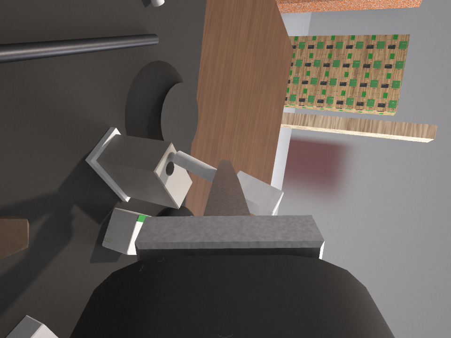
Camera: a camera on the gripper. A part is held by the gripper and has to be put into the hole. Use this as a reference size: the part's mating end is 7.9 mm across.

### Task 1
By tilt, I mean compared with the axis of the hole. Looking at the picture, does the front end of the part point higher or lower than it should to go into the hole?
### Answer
higher
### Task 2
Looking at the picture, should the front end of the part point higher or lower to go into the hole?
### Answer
lower
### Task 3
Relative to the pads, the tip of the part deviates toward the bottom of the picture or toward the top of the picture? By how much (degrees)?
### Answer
Up, 17°
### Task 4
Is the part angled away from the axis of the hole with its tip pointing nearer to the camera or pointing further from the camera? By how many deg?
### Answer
Nearer, 7°
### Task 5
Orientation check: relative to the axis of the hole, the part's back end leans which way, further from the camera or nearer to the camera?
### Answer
Further
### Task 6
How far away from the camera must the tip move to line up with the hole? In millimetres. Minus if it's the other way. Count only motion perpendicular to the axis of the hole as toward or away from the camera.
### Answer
-0.6
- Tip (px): [177, 157]
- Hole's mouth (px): [170, 168]
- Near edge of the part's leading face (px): [174, 156]
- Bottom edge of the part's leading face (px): [174, 163]
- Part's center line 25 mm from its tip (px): [215, 176]
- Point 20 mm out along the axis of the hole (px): [201, 174]
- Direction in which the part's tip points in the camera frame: [-0.87, -0.43, 0.25]
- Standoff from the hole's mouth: 2.8 mm
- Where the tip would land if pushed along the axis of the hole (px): [172, 156]
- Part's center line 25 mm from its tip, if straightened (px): [217, 163]
